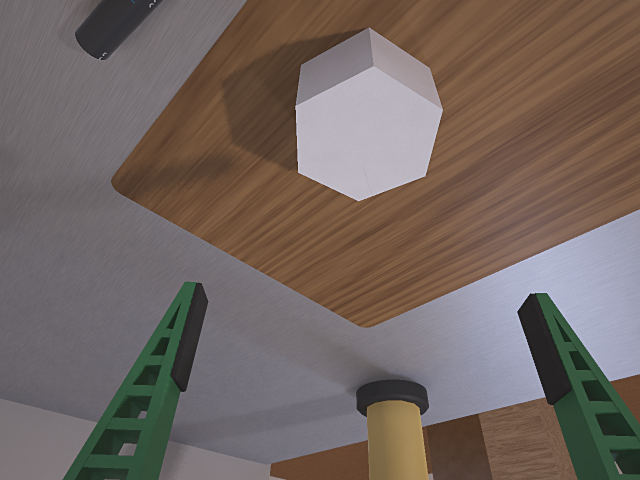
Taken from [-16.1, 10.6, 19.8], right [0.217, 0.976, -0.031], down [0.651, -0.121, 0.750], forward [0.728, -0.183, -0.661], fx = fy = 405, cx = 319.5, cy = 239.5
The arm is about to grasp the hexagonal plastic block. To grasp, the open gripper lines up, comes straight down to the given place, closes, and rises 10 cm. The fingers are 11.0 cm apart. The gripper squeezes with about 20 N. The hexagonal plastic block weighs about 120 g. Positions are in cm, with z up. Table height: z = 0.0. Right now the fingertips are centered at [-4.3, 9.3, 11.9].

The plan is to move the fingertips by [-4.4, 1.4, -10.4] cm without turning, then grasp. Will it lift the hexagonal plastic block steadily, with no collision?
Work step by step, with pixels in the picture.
Open fingertips: [246, 32] and [500, 38]
Their height above the table: 1.5 cm
Way in: clear.
The fingers overlap it by 2.3 cm from their tips.
They only catch its edge, so the first finger pushes it aside.
Answer: No

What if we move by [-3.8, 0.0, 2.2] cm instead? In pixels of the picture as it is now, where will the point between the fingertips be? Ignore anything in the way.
[345, 289]

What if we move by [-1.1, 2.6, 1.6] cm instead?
[450, 314]
